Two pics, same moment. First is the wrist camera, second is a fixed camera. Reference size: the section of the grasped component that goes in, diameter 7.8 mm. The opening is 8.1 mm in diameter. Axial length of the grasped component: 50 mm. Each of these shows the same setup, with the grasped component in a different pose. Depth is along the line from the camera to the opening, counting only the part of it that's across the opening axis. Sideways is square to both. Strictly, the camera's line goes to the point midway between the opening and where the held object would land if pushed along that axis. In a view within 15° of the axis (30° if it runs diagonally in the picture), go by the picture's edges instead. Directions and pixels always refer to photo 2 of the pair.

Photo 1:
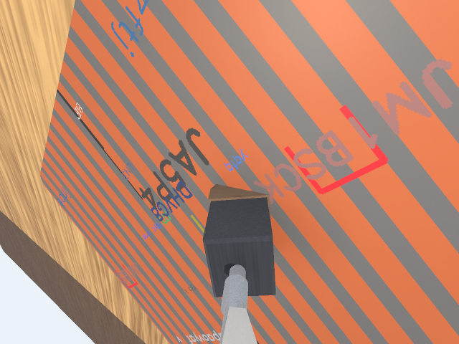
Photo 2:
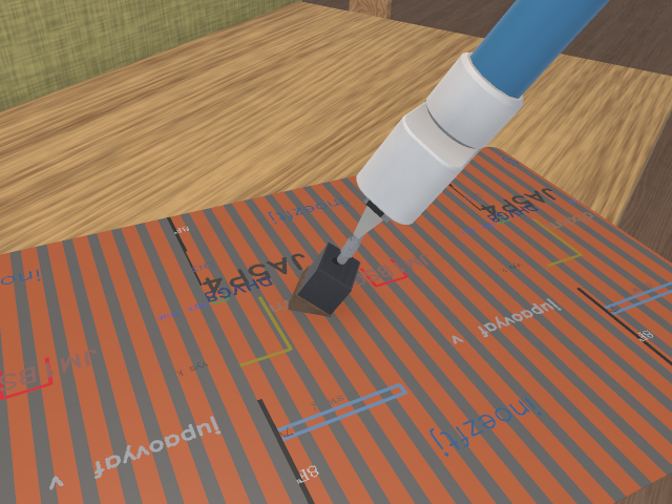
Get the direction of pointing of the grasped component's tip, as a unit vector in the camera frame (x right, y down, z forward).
[-0.50, 0.72, 0.48]

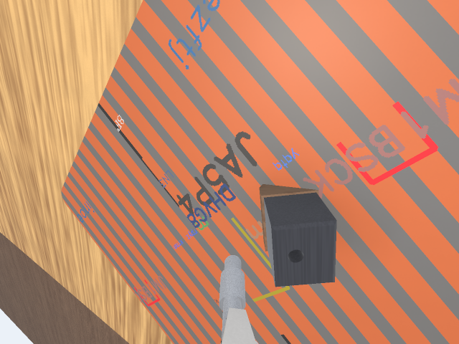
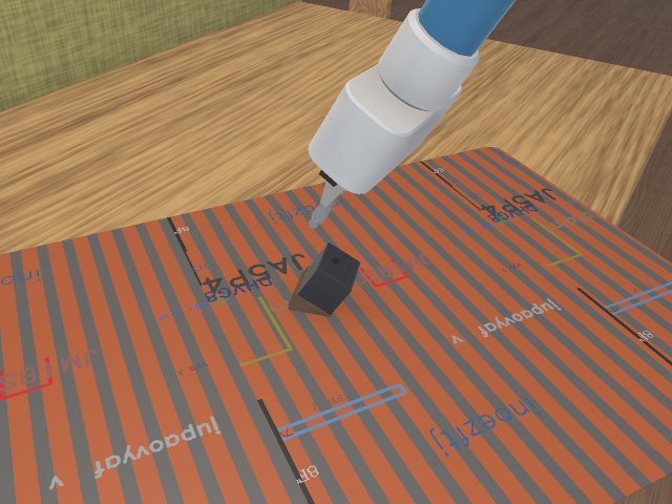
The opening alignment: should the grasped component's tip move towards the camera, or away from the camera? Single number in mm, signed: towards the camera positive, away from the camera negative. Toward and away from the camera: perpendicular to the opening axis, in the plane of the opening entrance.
5
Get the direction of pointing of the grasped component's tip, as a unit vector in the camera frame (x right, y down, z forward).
[-0.45, 0.58, 0.68]

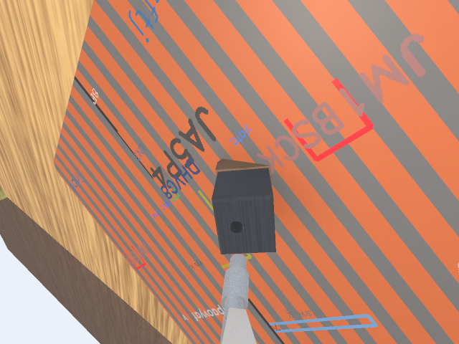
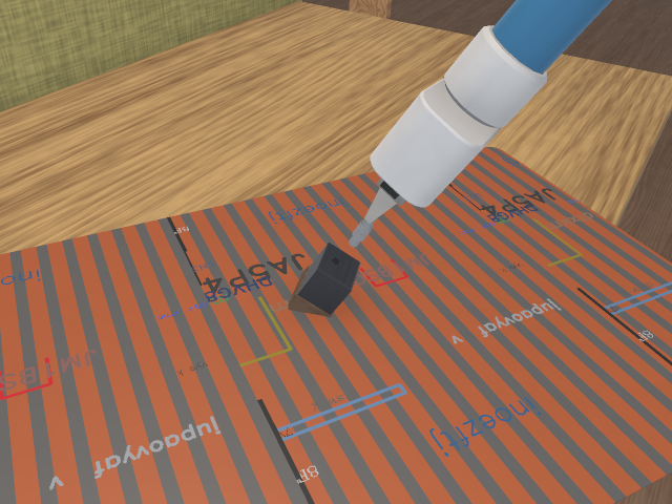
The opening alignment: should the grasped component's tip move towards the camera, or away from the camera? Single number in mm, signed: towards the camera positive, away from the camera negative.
0
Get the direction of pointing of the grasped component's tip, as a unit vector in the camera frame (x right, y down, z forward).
[-0.46, 0.64, 0.62]

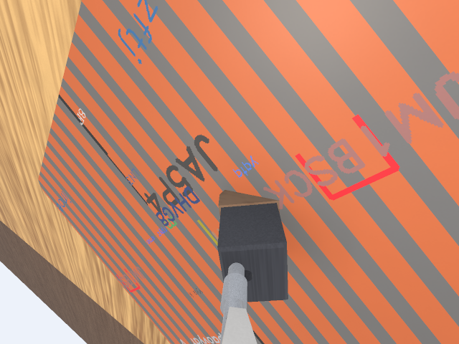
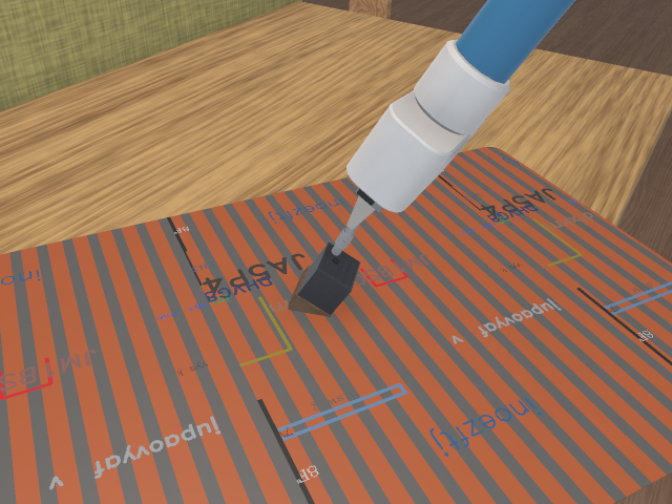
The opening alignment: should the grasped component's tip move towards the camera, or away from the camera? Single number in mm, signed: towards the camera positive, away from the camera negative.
6
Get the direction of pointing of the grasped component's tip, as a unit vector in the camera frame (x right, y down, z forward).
[-0.49, 0.72, 0.50]
